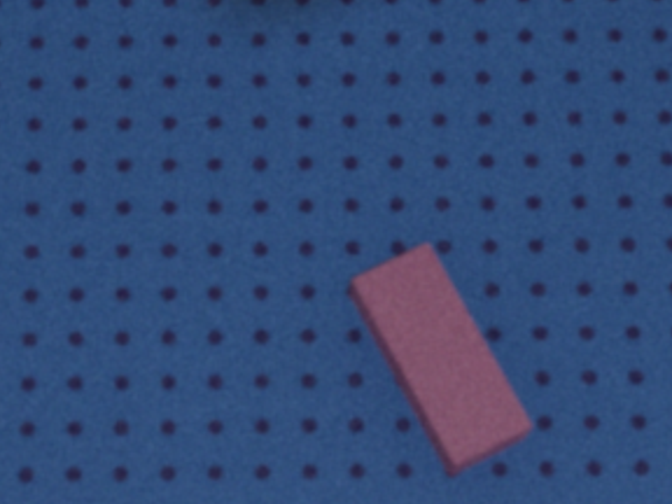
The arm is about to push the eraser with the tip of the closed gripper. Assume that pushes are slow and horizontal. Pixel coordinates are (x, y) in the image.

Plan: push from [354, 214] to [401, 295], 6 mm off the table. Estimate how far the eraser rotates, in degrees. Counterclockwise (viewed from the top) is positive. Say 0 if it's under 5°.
0
